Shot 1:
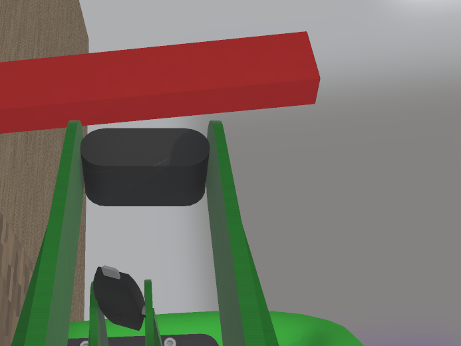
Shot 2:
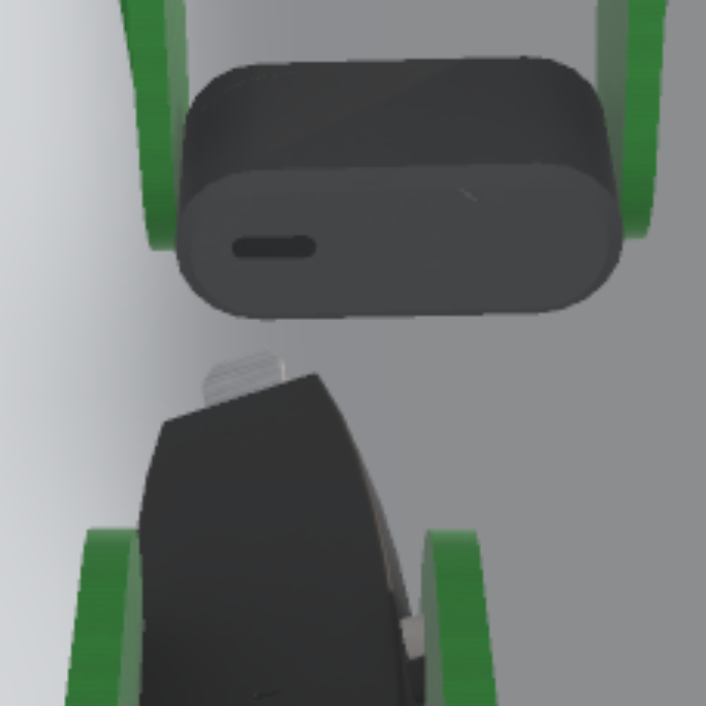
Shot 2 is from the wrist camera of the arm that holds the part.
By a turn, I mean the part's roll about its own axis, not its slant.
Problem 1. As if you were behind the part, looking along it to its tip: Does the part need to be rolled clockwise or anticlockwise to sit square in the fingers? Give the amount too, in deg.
Clockwise, 19°

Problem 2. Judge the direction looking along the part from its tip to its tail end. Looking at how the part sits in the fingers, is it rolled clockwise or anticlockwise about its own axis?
Clockwise

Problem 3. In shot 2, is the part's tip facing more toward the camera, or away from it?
Away
